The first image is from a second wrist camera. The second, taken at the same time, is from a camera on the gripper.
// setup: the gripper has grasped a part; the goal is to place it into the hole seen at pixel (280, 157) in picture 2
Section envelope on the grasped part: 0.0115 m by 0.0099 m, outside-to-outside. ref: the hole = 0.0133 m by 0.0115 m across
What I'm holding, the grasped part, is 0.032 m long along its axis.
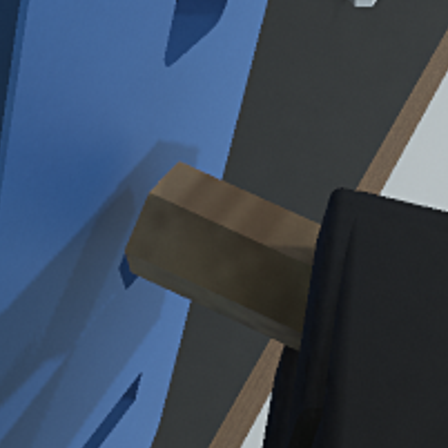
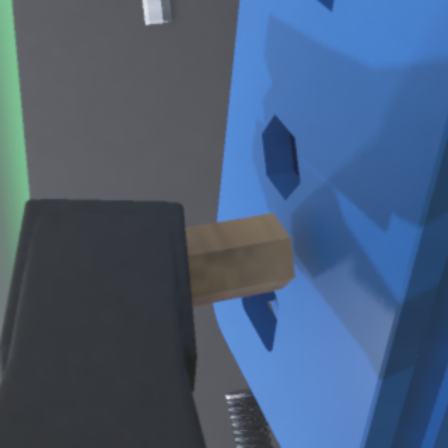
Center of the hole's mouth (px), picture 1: (151, 232)
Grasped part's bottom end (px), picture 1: (155, 216)
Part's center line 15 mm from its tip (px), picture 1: (297, 282)
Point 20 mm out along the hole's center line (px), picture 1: (322, 310)
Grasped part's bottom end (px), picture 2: (277, 251)
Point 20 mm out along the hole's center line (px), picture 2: (154, 177)
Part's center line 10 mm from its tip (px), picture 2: (214, 262)
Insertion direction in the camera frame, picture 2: [0.96, -0.12, 0.24]
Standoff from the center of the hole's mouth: 3.4 mm
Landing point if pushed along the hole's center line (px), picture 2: (298, 247)
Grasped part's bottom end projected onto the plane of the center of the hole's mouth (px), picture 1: (123, 202)
